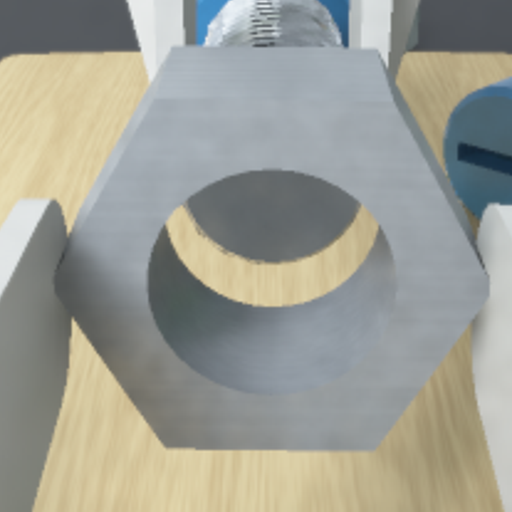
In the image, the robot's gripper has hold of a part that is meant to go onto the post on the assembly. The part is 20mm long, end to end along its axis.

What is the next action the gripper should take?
It's lined up and straight, so slide it straight on.
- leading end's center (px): [272, 209]
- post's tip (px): [272, 180]
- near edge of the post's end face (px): [273, 94]
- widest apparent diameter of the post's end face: 179 px
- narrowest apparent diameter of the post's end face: 166 px
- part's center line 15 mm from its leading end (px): [272, 264]
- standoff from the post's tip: 9.3 mm
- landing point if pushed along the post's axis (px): [272, 181]
